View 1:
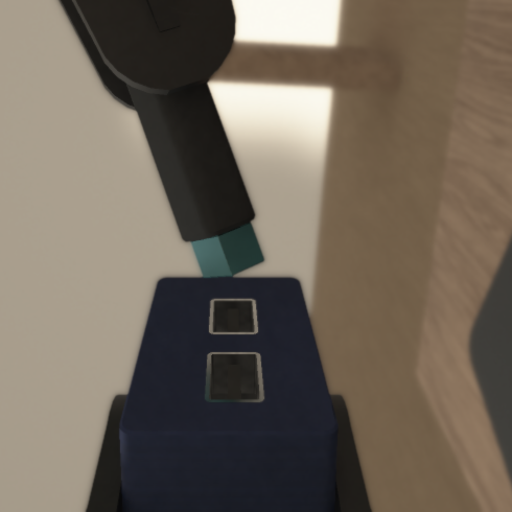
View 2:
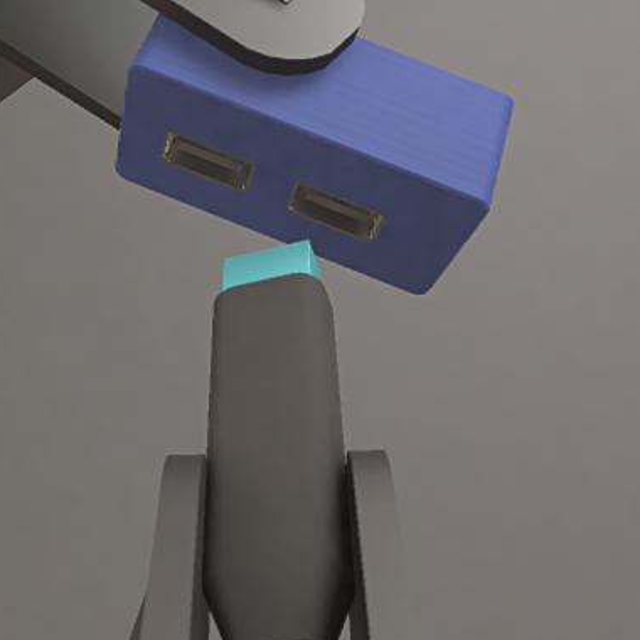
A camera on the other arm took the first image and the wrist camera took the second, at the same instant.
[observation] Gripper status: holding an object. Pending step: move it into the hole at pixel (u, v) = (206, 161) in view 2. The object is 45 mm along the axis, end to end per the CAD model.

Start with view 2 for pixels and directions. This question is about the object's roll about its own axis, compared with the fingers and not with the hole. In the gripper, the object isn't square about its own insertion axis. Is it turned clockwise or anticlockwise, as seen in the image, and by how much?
anticlockwise, 16°
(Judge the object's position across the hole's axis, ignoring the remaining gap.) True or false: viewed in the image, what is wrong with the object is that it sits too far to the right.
True
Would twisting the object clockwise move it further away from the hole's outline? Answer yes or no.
No
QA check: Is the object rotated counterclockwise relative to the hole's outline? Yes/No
Yes
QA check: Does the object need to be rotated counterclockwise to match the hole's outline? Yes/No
No
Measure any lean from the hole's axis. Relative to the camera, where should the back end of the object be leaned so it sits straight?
Away from the camera
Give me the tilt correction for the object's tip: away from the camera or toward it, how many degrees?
Toward the camera, 21°
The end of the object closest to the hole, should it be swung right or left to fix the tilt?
It should be swung right.
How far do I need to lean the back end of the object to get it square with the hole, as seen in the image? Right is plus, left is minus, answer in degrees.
-14°
